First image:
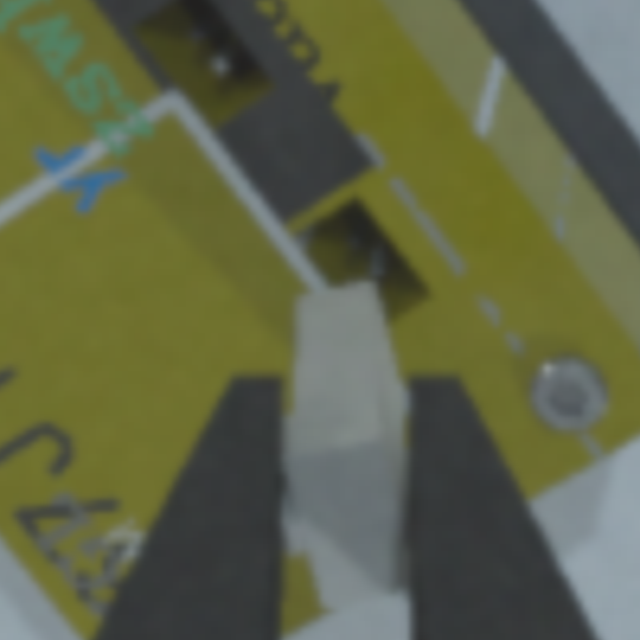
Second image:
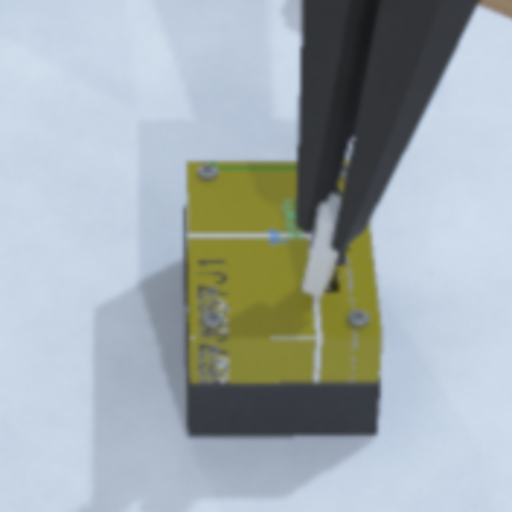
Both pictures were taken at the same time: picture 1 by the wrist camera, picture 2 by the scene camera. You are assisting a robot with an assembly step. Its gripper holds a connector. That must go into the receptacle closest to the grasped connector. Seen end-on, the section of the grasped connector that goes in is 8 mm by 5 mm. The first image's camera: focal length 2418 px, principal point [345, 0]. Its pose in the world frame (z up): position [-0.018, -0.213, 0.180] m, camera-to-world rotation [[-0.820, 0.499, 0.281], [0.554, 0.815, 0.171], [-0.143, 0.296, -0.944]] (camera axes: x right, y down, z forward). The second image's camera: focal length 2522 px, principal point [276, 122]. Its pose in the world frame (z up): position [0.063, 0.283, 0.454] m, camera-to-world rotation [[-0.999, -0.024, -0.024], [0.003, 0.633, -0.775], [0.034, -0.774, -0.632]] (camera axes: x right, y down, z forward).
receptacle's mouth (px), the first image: [362, 266]
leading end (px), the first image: [350, 341]
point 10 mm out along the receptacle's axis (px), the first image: [340, 330]
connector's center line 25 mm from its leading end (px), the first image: [351, 521]
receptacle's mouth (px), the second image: [328, 280]
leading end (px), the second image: [316, 284]
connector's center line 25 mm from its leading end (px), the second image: [335, 211]
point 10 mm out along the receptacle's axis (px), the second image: [329, 249]
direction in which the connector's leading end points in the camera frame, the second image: [-0.17, 0.73, 0.66]
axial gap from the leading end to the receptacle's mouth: 1.8 mm
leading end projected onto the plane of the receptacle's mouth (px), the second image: [316, 289]
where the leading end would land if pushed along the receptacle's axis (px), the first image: [354, 329]
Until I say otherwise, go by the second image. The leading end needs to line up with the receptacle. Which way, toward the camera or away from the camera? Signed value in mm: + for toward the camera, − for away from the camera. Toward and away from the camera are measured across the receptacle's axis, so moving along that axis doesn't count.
-3.7
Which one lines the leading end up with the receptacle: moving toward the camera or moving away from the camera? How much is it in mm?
away, 3.7 mm
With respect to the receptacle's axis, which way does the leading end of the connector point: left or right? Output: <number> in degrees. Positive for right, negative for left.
-8
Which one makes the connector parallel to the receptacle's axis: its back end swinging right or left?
left
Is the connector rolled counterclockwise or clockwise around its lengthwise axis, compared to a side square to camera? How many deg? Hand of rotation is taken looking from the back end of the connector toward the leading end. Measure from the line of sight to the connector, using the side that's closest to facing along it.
Unclear from this view: probably between 26° clockwise and 5° counterclockwise. I'd look again from closer, or from another side.
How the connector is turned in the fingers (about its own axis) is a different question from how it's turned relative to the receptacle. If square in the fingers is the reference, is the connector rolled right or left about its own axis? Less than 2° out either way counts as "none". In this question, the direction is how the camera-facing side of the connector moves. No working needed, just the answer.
right
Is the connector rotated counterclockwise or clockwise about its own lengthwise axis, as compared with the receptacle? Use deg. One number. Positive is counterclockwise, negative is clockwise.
-23
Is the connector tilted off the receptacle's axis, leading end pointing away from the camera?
yes
